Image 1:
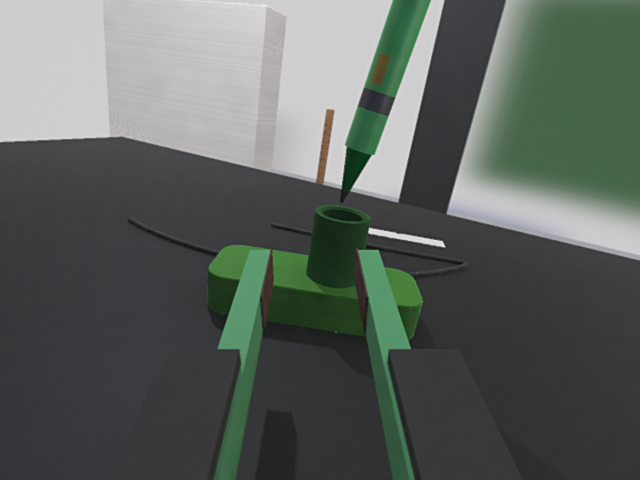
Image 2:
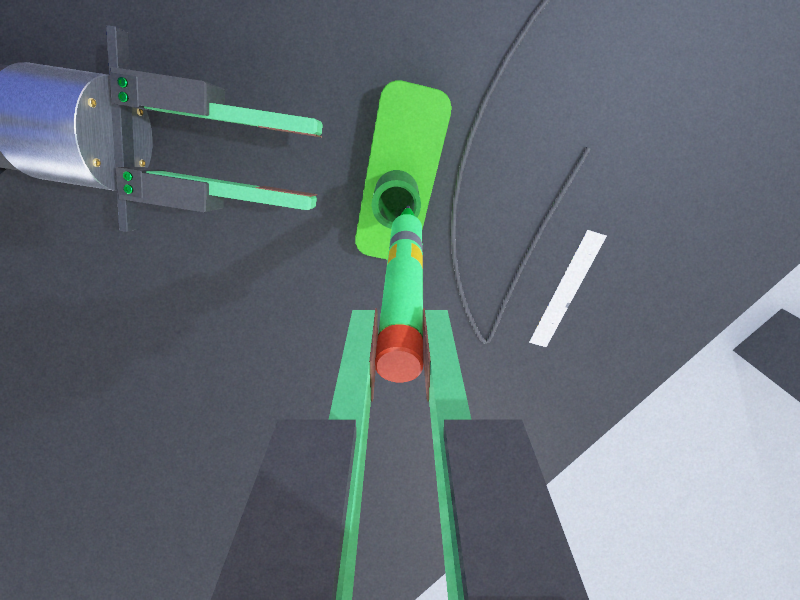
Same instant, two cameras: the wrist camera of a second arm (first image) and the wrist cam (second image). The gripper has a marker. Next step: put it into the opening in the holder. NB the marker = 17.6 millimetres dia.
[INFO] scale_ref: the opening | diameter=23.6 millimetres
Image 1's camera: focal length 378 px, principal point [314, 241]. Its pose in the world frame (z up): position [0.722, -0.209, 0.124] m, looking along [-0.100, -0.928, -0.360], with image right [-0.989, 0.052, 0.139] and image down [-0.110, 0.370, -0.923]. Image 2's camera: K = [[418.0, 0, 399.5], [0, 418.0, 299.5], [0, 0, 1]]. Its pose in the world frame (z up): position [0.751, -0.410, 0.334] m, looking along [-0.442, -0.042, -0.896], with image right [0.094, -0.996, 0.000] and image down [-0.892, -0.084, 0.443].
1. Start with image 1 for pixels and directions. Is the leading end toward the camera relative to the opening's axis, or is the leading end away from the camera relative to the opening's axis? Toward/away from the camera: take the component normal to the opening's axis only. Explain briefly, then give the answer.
Image 1: leading end at [341, 202], opening at [343, 213]
Image 2: leading end at [408, 206], opening at [396, 205]
Let g be the gap along the axis, d the offset away from image 1's camera, and s the offset to the right in image 1
s ≈ -2.1 mm
In image 1 it looks 6.4 mm out along the axis: 0.96 g + 0.28 d = 6.4
In image 2 it looks 7.6 mm across the axis (right is positive): 0.97 d - 0.22 s = 7.6
Solving: g = 4.5 mm, d = 7.4 mm
Answer: Away
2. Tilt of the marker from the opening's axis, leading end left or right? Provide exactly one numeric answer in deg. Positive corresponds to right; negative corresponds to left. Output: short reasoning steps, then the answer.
Leading end at [341, 202]
50 mm back along its center line: [371, 116]
If it were straight, that would be at [356, 112]
The difference has a component of 15.0 px right
At about 1.87 px/mm, that's 15.0 / 1.87 = 8.0 mm
Its rear end leans asin(8.0 / 50) = 9° that way, so its leading end points left
Answer: -9
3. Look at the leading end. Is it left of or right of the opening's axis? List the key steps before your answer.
Leading end at [341, 202], opening at [343, 213]
Gap along the axis ≈ 4.6 mm
Pushed straight in, it lands at [340, 209]
Its miss has a component of 3.7 px left
Scale that way ≈ 1.73 px/mm
Offset = 3.7 / 1.73 = 2.1 mm
Answer: Left
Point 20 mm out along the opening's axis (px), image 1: [349, 179]
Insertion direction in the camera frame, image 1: [-0.14, 0.92, 0.36]
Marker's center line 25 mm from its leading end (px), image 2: [407, 223]
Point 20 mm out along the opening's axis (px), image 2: [396, 213]
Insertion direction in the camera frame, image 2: [0.00, -0.44, 0.90]
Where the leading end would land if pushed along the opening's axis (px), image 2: [408, 205]
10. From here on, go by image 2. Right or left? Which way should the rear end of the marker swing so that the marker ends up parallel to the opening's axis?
Right
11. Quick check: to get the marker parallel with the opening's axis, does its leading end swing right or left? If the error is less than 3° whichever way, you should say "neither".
neither
